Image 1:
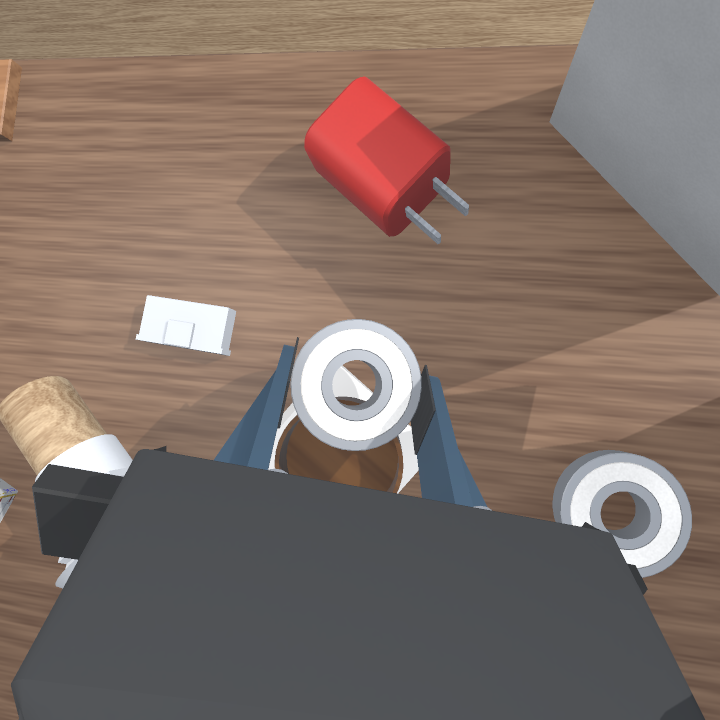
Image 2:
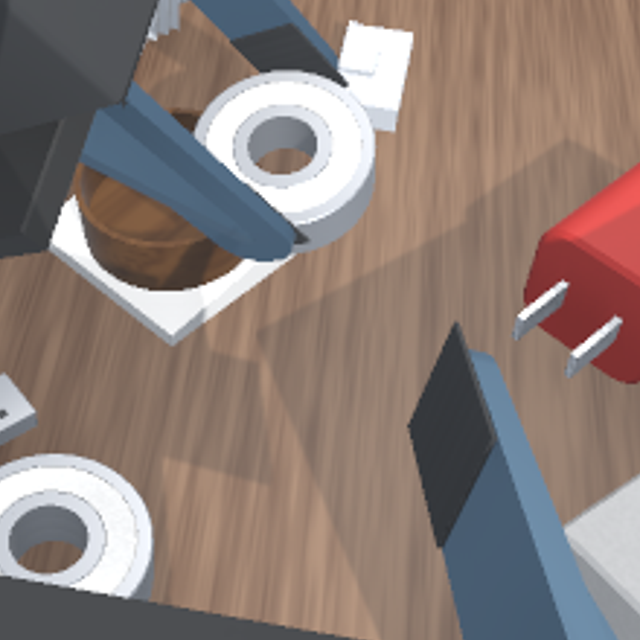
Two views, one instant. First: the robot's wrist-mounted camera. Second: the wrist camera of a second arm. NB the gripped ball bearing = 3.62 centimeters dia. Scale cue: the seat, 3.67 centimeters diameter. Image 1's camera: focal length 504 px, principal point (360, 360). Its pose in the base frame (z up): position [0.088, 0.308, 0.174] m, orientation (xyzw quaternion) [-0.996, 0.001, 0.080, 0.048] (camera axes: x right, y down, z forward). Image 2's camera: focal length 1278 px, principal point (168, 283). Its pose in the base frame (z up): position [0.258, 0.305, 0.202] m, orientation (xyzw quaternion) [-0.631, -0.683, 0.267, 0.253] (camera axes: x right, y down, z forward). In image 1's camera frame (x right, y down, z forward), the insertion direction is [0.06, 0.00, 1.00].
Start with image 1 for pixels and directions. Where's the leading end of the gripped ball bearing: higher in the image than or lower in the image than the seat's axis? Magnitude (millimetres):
higher, 25.1 mm
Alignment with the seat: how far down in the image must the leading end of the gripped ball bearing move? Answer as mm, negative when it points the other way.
25.1
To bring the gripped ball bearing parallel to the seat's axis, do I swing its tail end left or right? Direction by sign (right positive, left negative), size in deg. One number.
-10
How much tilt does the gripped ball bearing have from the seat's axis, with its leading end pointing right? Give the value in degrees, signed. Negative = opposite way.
-10
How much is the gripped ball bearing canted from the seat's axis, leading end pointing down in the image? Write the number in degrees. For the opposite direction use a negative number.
-1
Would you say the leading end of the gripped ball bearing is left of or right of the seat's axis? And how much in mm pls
right, 4.6 mm
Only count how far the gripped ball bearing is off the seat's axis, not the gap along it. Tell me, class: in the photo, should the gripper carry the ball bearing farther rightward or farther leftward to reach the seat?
It should carry it farther leftward.
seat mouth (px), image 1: (338, 464)
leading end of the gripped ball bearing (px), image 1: (352, 382)
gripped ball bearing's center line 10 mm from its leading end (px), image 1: (356, 384)
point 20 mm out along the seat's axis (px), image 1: (331, 479)
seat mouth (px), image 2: (166, 174)
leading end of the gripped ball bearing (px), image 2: (285, 176)
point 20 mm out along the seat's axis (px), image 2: (157, 106)
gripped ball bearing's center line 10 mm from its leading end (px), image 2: (282, 149)
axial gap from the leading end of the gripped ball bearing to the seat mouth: 4.3 mm
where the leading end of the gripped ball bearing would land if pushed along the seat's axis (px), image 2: (285, 190)
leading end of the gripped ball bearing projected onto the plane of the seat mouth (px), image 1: (353, 381)
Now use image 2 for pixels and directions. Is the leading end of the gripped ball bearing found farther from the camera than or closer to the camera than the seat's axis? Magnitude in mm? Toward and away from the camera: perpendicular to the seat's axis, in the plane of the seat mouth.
closer, 7.4 mm
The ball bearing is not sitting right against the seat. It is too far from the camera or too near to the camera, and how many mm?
Too near to the camera, by 7.4 mm.
